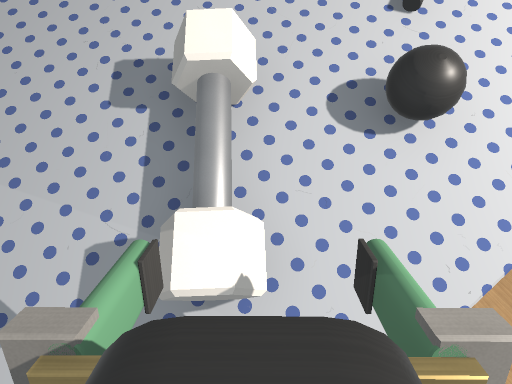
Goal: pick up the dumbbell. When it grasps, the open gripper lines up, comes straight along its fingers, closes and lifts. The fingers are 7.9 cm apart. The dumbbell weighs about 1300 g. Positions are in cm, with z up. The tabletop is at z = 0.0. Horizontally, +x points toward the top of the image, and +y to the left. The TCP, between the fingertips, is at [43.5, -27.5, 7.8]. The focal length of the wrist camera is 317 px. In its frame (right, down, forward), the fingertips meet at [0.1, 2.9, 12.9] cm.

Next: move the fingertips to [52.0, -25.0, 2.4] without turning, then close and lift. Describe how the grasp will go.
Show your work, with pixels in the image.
Open fingertips: [162, 145] and [280, 144]
Their height above the table: 2.4 cm
Way in: clear.
The fingers overlap it by 2.8 cm from their tips.
Width at the pads: 2.4 cm
Once gripped, the pads press on it head-on.
Weight: about 1300 g
Center of mass: [213, 146]
The pads can hold that.
Answer: It's held firmly, and lifts cleanly.

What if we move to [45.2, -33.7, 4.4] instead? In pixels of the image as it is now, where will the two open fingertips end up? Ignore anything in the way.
[301, 239] and [454, 239]

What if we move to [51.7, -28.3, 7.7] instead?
[194, 97] and [351, 96]

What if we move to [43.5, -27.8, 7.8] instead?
[167, 263] and [360, 263]

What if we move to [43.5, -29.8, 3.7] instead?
[228, 275] and [378, 275]
